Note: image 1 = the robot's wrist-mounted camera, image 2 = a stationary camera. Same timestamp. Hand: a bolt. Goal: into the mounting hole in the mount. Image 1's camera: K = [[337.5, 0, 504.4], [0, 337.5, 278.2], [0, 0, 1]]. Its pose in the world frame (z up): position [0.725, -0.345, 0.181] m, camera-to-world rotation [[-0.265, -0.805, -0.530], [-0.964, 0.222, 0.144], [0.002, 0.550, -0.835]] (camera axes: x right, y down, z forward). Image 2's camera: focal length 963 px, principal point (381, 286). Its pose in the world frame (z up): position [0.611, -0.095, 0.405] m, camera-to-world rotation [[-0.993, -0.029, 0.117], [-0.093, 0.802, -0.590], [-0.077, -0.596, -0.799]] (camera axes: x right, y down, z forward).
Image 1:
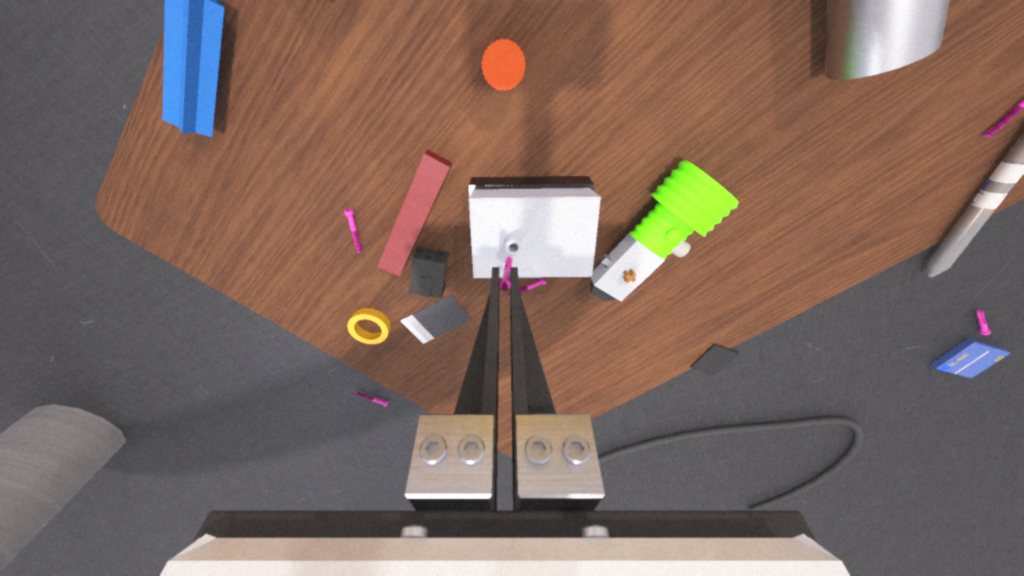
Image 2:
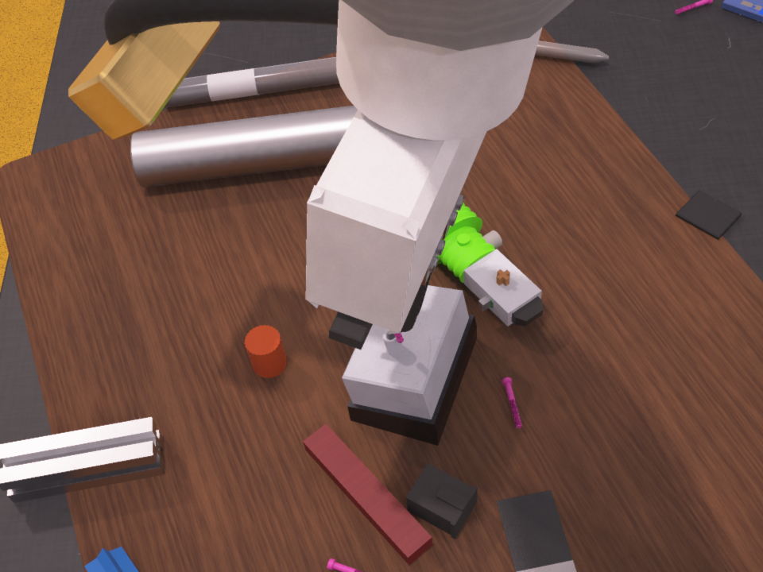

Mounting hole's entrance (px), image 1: (513, 247)
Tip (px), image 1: (509, 259)
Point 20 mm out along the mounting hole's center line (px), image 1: (514, 265)
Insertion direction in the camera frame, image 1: [0.00, -0.42, 0.91]
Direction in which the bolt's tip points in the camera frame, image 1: [0.08, -0.42, 0.90]
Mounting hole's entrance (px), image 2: (390, 335)
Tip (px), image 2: (400, 340)
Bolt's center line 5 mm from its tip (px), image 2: (397, 334)
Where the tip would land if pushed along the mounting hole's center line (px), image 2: (400, 340)
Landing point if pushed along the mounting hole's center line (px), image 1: (509, 259)
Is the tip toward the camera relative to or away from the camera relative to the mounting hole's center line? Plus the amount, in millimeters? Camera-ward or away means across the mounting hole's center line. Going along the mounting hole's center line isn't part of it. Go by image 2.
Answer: 5 mm toward
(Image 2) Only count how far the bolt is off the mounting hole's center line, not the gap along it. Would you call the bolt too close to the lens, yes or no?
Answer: Yes
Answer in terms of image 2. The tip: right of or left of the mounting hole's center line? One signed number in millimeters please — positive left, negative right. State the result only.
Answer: -3
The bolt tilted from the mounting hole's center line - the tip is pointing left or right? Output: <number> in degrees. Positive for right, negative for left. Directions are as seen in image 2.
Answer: 3
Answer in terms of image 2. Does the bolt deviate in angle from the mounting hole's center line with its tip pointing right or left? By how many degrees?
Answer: 3° right
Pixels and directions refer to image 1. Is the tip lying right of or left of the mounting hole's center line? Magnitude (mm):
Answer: 2 mm left
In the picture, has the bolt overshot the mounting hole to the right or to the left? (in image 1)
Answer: It has overshot to the left.
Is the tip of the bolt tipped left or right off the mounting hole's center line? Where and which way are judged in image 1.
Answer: Right
